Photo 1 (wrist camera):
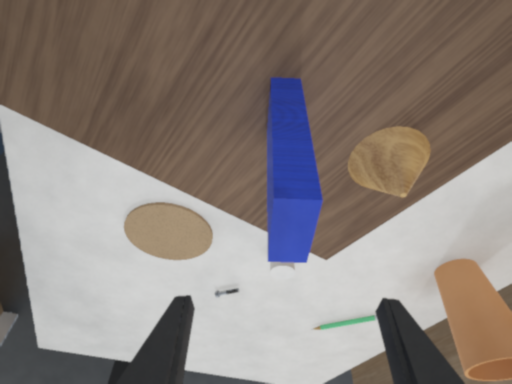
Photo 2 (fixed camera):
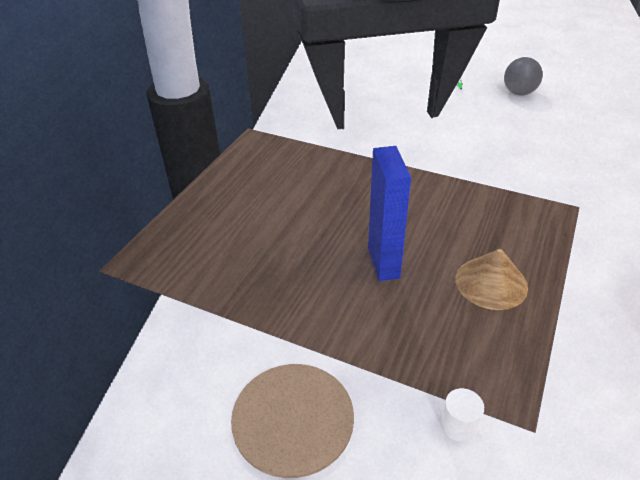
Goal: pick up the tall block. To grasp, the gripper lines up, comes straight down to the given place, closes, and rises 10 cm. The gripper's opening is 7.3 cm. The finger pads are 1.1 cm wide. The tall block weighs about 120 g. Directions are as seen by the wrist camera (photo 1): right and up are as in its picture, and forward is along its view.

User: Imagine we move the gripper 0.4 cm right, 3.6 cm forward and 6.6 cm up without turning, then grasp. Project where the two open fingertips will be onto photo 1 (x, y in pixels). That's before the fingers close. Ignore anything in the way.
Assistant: [214, 148] and [358, 149]

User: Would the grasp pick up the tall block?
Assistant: Yes
